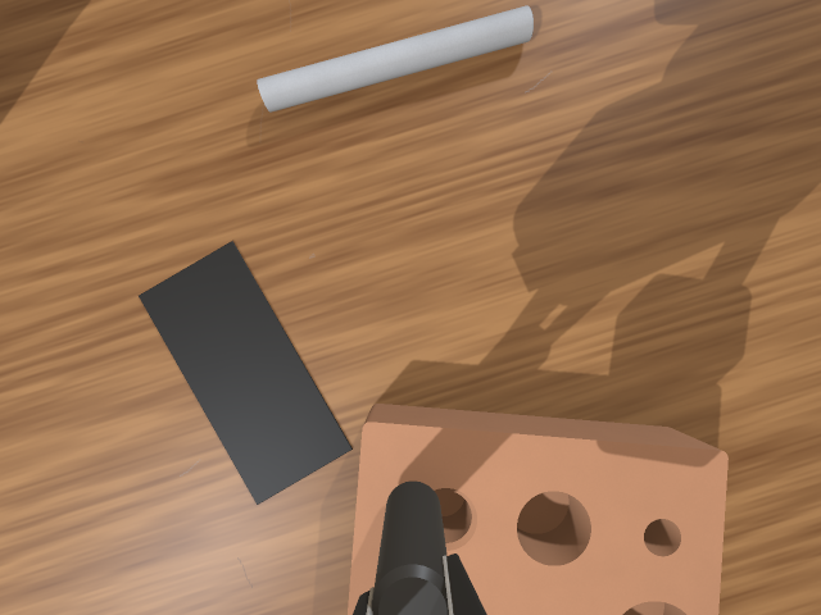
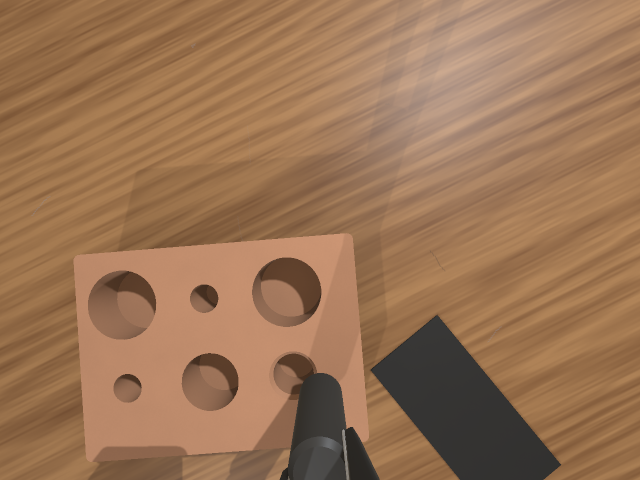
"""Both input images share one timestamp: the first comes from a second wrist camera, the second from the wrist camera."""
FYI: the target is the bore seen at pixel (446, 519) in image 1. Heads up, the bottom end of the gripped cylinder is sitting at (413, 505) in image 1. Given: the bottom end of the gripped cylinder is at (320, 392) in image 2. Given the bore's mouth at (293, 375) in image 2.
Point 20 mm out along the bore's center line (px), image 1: (450, 549)
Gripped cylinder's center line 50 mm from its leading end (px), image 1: (412, 600)
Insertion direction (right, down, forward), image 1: [0.01, 0.02, 1.00]
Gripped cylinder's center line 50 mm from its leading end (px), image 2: (319, 465)
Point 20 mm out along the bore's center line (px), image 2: (288, 394)
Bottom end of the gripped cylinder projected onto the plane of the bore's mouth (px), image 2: (320, 387)
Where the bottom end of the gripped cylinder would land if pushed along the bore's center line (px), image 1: (413, 499)

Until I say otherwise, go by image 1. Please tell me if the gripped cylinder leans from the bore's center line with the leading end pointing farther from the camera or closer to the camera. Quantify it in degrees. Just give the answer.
0 degrees

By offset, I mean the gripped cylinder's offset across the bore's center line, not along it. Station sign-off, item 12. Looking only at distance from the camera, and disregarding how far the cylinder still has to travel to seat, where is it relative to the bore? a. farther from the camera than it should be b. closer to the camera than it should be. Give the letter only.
b

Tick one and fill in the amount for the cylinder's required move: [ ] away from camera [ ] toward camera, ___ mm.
Away from camera, 9.6 mm

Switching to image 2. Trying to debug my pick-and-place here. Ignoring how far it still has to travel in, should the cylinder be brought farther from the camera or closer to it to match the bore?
Closer

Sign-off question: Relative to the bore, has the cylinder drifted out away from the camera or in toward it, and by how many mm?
Out away from the camera, 4.4 mm
